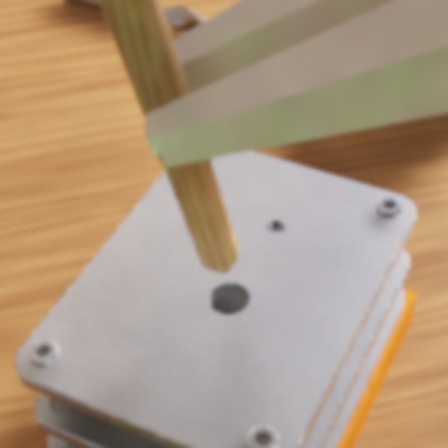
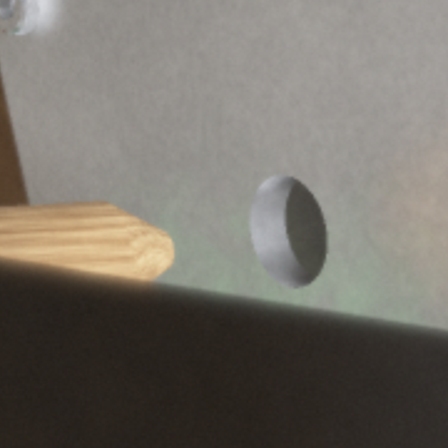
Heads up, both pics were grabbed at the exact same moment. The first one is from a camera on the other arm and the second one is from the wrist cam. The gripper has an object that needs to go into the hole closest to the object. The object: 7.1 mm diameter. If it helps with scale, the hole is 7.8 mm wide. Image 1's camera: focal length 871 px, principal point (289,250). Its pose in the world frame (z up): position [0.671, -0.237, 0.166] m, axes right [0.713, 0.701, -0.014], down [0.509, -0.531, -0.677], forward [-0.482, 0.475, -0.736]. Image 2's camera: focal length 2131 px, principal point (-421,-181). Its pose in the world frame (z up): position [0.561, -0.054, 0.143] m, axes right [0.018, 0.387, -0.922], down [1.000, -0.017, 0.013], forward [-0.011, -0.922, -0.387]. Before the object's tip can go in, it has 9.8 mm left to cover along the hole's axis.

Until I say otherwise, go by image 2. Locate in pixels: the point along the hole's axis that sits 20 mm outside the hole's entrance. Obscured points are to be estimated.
(47,257)

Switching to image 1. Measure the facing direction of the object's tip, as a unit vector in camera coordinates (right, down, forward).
[0.13, 0.57, 0.81]

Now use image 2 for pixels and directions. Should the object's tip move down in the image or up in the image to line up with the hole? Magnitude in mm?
up, 0.3 mm

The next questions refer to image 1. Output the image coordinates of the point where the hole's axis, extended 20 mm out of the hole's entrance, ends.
(221,223)

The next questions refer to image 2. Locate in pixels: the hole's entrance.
(287,231)

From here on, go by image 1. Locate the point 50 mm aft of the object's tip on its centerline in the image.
(149,57)

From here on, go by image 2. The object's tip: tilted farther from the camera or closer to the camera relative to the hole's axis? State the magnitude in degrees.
closer, 10.1 deg

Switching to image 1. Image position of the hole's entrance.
(229,298)

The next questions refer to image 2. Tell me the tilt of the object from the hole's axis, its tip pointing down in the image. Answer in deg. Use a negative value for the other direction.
2.0

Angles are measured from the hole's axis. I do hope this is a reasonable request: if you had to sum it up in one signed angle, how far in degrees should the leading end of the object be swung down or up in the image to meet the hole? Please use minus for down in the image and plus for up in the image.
+2.0°

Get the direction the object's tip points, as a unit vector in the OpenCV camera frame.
[0.98, -0.02, 0.22]

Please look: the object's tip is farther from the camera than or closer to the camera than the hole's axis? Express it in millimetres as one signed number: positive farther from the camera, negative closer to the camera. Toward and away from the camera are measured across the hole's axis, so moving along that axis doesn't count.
1.0

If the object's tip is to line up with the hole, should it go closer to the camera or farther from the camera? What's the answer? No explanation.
closer

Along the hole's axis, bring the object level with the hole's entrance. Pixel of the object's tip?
(278,236)

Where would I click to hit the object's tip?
(164,249)

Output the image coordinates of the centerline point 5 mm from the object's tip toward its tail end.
(97,254)

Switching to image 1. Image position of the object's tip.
(224,267)

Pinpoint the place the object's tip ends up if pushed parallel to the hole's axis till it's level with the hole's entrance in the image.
(227,302)

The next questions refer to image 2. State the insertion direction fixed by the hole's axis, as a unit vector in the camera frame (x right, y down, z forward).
[0.92, -0.01, 0.39]
